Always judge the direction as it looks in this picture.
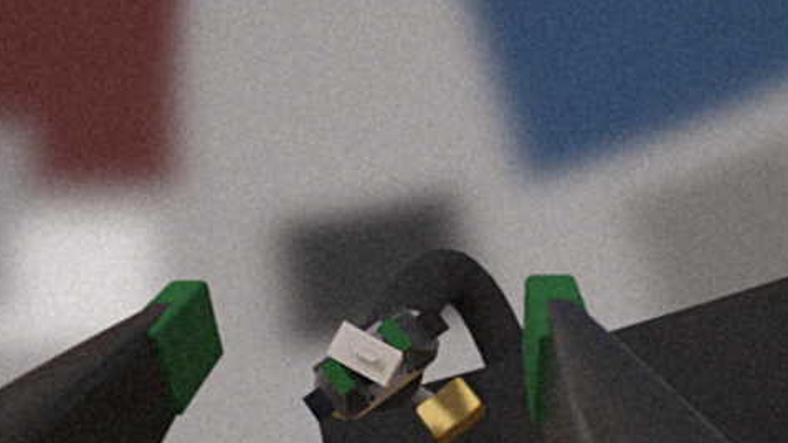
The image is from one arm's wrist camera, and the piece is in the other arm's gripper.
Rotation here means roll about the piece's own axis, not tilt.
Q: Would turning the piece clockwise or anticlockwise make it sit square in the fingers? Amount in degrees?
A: 26 degrees clockwise
